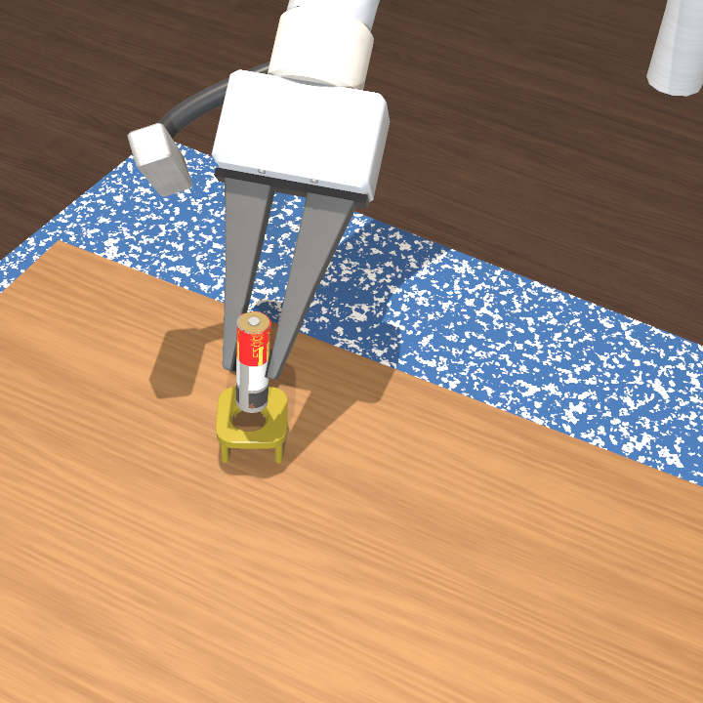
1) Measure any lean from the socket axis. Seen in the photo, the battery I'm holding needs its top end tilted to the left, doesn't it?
Yes
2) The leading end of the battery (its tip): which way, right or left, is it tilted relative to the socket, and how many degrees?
Left, 2°
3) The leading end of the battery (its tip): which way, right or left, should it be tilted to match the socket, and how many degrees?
Right, 2°
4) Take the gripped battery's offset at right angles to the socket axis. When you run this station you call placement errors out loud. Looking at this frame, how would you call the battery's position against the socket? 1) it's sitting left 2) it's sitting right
2
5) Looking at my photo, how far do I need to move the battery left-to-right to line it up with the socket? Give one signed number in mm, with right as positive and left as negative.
-2.1 mm
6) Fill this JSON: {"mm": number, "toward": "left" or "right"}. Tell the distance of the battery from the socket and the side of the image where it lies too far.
{"mm": 2.1, "toward": "right"}
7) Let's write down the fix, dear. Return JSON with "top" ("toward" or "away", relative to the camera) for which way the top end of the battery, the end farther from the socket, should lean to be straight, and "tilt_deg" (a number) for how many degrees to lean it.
{"top": "toward", "tilt_deg": 4}
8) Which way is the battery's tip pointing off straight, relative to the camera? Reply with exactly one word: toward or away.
toward
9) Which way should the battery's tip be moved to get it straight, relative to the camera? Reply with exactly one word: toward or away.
away
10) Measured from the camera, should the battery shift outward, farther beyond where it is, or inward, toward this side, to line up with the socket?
Inward
